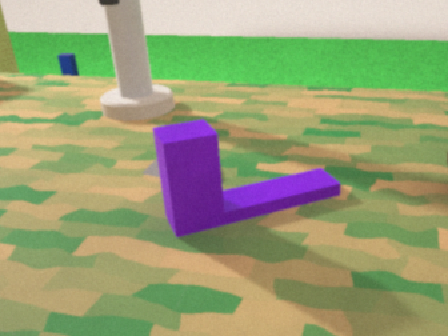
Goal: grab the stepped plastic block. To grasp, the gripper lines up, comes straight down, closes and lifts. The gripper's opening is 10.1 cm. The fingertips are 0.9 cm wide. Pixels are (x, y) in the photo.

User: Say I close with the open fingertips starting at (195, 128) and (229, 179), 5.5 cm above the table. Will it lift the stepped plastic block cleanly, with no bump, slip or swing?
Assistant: Yes.
